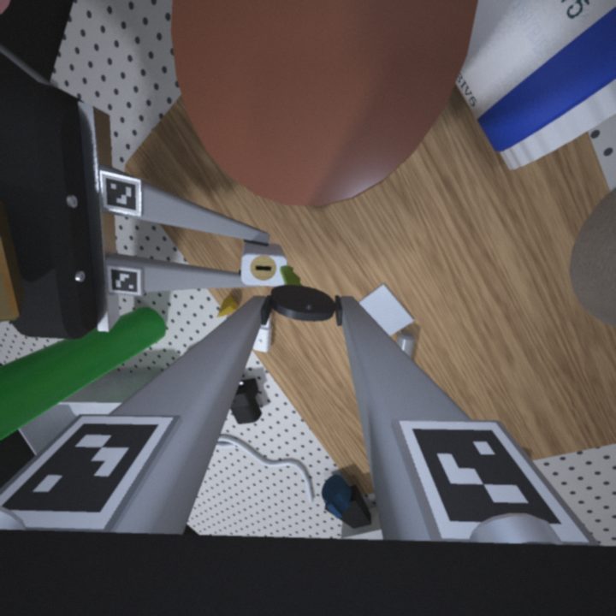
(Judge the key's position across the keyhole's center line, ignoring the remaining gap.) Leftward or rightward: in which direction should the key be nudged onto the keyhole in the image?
Leftward
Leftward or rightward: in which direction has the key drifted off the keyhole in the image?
Rightward
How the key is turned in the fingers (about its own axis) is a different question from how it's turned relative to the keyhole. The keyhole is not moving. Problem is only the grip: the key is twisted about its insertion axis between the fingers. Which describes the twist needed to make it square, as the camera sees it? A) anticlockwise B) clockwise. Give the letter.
A
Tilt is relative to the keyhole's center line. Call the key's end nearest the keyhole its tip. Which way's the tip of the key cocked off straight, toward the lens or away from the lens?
Toward
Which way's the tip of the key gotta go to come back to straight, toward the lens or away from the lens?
Away
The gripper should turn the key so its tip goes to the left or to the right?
So the tip goes to the right.
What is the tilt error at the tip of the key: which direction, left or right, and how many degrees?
Left, 2°
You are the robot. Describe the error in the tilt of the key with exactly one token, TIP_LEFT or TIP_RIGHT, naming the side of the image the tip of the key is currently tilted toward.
TIP_LEFT
